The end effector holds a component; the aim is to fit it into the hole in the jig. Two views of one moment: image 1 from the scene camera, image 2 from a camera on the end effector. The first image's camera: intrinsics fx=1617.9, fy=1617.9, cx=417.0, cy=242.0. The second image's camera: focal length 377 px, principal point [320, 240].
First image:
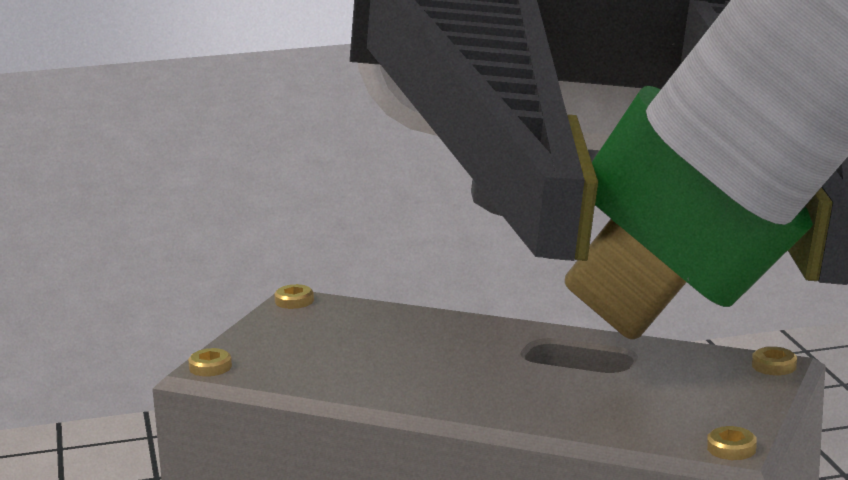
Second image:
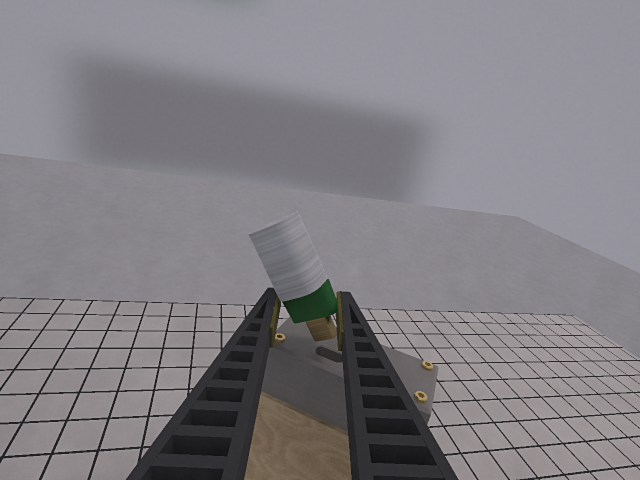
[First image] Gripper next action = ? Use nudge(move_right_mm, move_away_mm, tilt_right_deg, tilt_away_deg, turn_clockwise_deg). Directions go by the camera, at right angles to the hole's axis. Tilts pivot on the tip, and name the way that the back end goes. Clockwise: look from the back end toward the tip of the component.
nudge(-2.9, 1.5, -35, 9, -2)
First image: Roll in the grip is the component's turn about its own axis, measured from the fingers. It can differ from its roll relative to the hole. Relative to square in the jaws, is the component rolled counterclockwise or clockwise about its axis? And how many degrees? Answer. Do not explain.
26° clockwise
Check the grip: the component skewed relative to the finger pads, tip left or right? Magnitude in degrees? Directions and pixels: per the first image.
27° left
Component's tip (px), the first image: [602, 306]
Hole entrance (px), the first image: [578, 355]
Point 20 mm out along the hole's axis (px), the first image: [578, 208]
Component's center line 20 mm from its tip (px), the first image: [697, 191]
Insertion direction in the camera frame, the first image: [0.03, 0.94, 0.34]
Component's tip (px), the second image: [326, 337]
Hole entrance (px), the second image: [329, 353]
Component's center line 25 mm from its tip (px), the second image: [304, 289]
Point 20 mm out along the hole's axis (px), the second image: [337, 317]
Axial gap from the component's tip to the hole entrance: 7.4 mm
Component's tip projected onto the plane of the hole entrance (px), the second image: [323, 350]
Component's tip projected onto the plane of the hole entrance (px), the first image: [601, 360]
